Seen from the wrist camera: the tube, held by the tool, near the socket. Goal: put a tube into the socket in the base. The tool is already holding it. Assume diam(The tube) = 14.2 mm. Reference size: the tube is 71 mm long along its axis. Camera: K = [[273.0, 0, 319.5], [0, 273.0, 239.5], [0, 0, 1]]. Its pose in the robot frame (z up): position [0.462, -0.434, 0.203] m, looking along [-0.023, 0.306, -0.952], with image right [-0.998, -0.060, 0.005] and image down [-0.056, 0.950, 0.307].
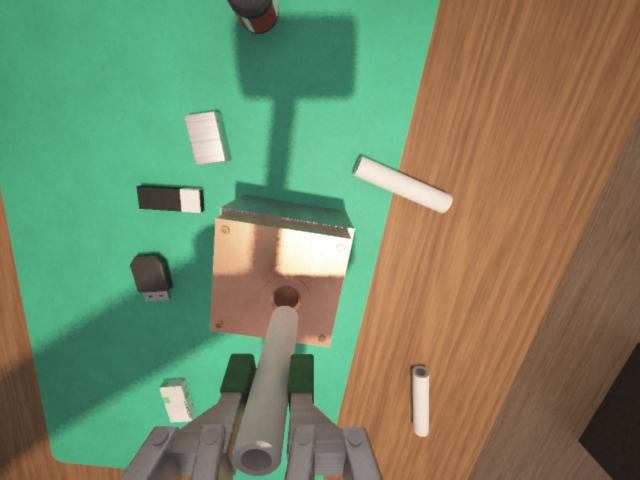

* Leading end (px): (285, 317)
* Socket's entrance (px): (285, 299)
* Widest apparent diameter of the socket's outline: 26 px
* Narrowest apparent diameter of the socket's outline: 22 px
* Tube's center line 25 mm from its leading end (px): (278, 349)
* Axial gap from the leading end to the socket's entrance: 11.0 mm
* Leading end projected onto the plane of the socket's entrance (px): (287, 306)
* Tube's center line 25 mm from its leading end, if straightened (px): (278, 349)
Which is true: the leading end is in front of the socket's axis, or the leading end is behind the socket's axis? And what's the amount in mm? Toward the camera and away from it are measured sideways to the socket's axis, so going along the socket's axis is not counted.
3.8 mm behind
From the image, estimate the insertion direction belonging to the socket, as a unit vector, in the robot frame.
[0.00, 0.00, -1.00]
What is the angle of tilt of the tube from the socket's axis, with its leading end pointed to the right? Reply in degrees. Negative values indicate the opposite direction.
0
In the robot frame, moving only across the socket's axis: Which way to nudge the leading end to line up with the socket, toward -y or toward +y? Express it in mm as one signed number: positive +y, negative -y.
-4.0
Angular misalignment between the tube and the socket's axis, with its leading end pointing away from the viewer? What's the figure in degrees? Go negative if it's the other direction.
0
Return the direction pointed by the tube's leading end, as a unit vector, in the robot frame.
[0.00, 0.00, -1.00]
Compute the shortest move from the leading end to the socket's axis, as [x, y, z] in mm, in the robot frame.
[1.1, -4.0, 0.0]
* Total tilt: 0 degrees
